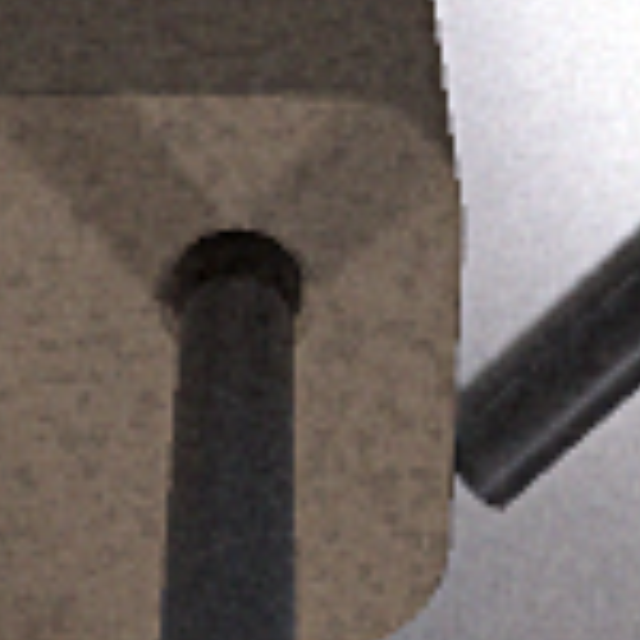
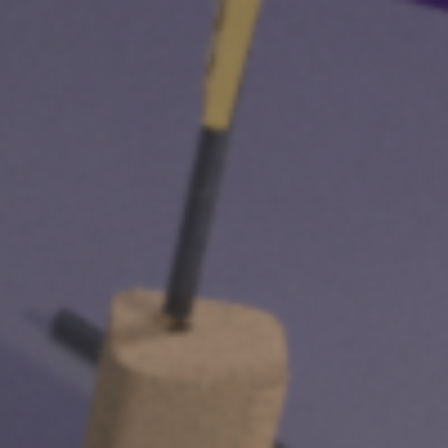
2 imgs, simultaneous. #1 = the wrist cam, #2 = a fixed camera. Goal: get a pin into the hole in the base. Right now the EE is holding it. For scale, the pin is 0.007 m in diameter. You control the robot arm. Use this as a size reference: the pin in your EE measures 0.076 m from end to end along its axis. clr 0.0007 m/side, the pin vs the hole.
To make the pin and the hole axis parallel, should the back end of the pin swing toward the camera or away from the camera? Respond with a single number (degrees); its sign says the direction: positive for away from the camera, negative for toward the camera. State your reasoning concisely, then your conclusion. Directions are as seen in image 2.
If it were straight, the pin would be seen about 62° from end-on
It's seen about 62° from end-on
Its back end leans 62 - 62 = 0°
Final answer: 0
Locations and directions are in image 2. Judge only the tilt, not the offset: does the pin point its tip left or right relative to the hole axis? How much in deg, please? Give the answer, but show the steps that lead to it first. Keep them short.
Tip at (176, 311)
30 mm back along its center line: (202, 193)
If it were straight, that would be at (202, 193)
The difference has a component of 0.0 px left
At about 4.6 px/mm, that's 0.0 / 4.6 = 0.0 mm
Its back end leans asin(0.0 / 30) = 0° that way
Final answer: 0°
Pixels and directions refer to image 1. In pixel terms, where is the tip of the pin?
(235, 328)
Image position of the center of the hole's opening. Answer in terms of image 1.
(236, 296)
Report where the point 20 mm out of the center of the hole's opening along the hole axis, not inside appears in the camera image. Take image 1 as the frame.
(232, 450)
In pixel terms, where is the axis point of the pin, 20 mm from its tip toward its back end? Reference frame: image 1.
(231, 488)
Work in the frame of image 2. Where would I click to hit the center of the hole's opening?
(171, 323)
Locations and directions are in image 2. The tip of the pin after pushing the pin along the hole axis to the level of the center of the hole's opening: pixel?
(174, 323)
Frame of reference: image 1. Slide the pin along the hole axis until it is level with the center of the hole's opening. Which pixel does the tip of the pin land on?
(236, 306)
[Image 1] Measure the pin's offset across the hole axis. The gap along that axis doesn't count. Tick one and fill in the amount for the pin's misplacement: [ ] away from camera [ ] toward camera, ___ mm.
Away from camera, 0.7 mm
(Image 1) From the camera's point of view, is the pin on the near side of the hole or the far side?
The far side.
